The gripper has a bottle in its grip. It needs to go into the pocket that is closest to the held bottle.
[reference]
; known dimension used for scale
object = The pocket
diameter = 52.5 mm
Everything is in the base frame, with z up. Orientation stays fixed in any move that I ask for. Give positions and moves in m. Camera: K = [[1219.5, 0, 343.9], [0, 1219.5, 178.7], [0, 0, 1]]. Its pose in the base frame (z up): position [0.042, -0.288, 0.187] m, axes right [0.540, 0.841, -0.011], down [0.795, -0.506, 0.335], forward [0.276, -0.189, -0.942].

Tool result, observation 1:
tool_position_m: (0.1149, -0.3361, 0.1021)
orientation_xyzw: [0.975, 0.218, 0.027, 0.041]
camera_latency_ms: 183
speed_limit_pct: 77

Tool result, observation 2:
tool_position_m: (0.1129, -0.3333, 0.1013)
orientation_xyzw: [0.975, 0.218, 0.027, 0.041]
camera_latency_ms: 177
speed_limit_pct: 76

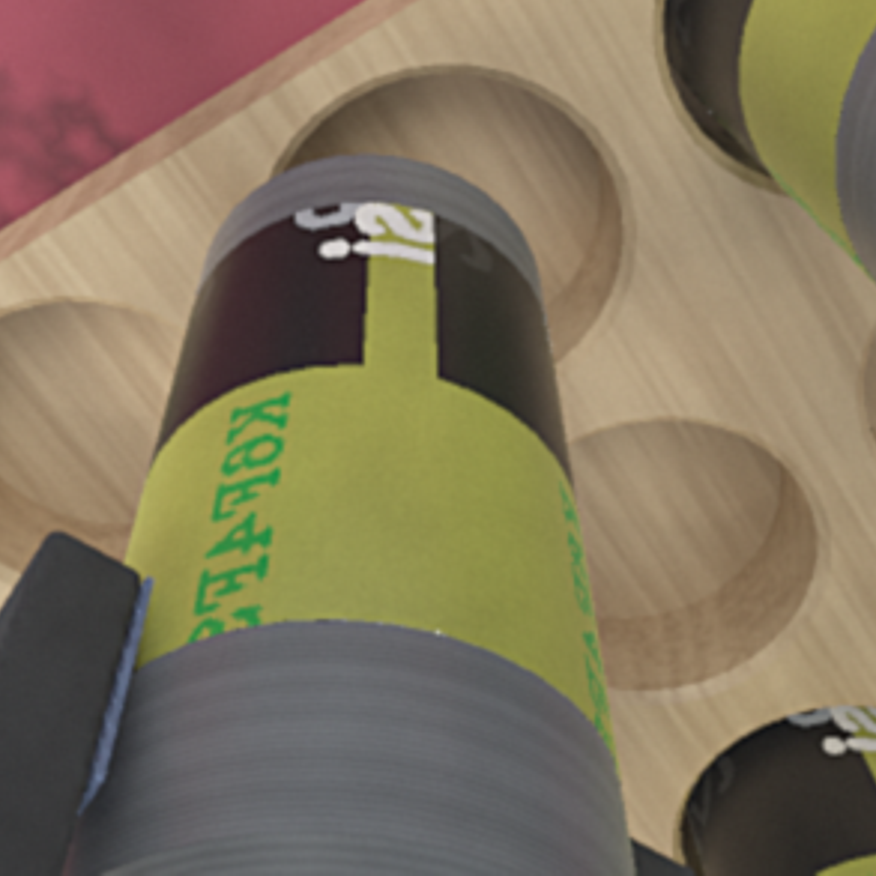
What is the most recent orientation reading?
[0.975, 0.218, 0.027, 0.041]

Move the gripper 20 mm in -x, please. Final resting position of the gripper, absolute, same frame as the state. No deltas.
(0.0929, -0.3333, 0.1013)

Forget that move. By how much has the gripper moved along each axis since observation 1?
(-0.0020, 0.0028, -0.0008)
